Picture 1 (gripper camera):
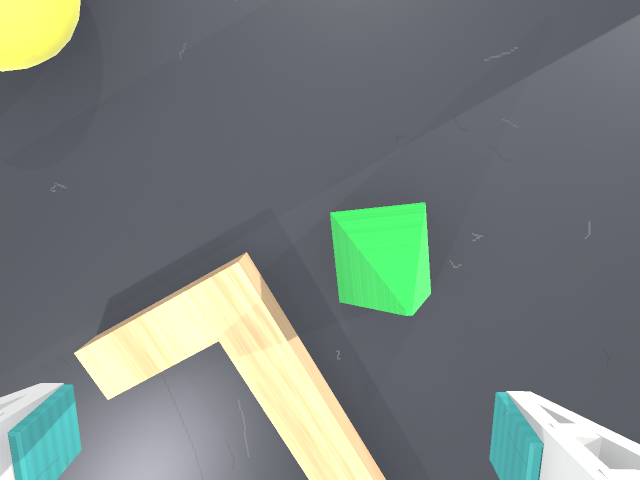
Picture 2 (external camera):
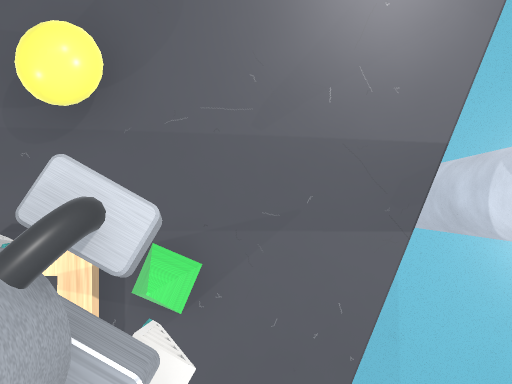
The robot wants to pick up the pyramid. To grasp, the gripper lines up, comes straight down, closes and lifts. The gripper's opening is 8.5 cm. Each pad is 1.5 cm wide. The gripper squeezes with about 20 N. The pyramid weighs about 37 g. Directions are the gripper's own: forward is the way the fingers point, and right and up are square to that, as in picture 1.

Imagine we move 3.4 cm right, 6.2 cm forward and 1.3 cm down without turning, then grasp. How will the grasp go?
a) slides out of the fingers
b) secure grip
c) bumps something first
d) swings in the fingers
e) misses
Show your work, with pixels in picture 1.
Open fingertips: (280, 345) and (522, 348)
Their height above the table: 4.3 cm
Way in: clear.
Between the pads: nothing. They close 0.7 cm to the side of it.
Answer: e
